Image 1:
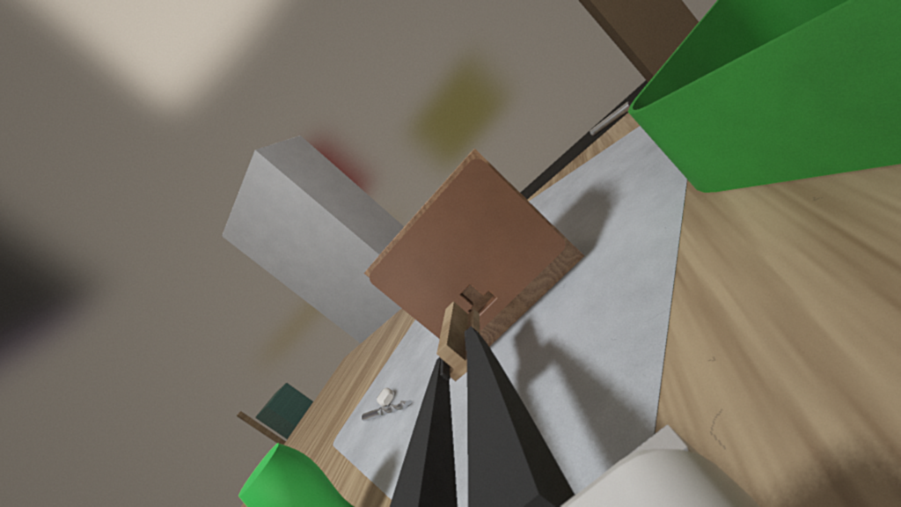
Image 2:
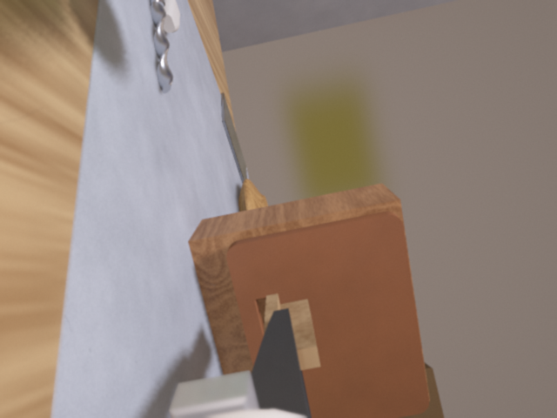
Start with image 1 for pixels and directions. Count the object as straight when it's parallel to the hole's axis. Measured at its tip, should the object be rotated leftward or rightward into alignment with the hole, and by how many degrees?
Leftward, 5°
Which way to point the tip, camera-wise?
Away from the camera.
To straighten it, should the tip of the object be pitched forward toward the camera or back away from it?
The tip should be pitched back away from the camera.
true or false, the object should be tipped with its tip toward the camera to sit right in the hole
false
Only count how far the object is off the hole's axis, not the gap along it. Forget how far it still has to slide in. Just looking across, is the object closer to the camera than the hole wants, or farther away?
farther away
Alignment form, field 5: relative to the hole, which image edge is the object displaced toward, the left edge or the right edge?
Left edge
